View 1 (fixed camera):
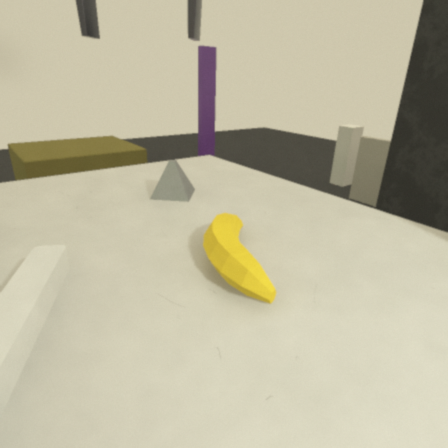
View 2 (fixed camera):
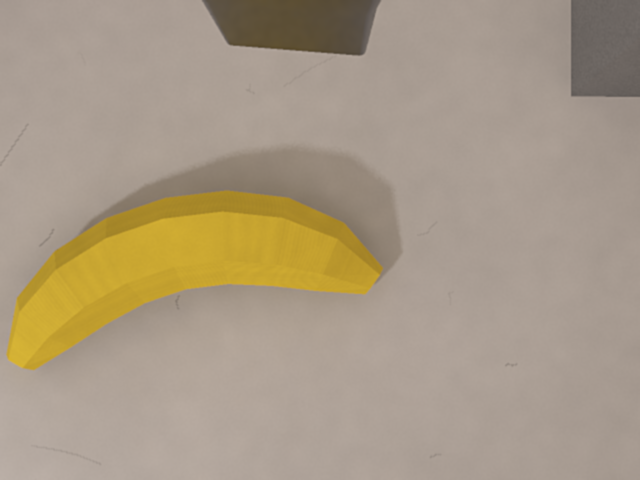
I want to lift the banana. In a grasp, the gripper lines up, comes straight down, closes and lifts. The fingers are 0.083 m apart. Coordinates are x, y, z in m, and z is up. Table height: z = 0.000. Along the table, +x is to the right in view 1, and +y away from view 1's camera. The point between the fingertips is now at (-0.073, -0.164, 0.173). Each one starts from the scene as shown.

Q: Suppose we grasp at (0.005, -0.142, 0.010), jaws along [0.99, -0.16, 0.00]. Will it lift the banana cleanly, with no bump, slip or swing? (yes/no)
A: no

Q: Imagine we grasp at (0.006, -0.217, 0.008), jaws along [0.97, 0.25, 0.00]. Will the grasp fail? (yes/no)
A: no

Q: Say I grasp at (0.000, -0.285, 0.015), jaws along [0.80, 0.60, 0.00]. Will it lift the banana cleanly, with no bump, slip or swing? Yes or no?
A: No

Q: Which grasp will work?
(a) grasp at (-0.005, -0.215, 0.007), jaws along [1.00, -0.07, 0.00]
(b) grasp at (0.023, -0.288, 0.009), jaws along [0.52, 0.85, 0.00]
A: (a)

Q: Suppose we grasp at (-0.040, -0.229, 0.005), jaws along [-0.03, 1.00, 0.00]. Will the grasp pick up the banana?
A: No.

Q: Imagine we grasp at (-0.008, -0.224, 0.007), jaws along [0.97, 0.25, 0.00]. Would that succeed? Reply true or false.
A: true

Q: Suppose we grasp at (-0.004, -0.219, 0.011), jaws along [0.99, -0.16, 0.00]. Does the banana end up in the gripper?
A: Yes
